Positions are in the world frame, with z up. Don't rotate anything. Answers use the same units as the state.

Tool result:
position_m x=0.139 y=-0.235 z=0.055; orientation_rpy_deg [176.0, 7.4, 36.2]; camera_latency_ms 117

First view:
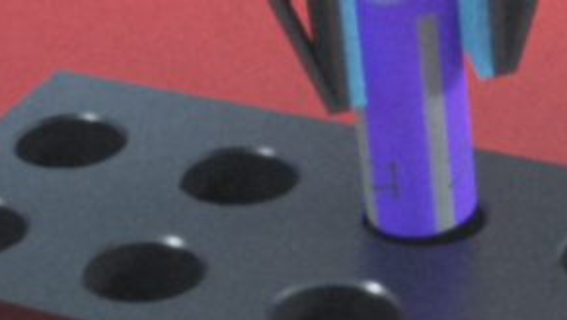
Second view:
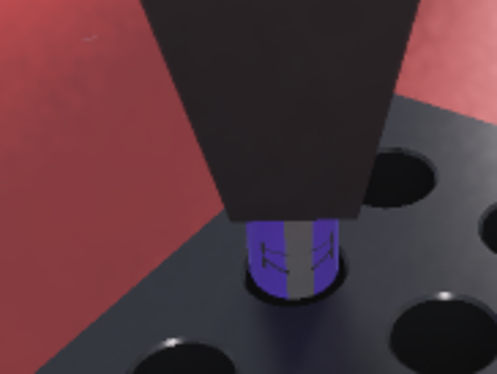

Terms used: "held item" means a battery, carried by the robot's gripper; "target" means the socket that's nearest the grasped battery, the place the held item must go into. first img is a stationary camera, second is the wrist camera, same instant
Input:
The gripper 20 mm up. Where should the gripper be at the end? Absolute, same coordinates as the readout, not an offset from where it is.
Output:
x=0.139 y=-0.235 z=0.075
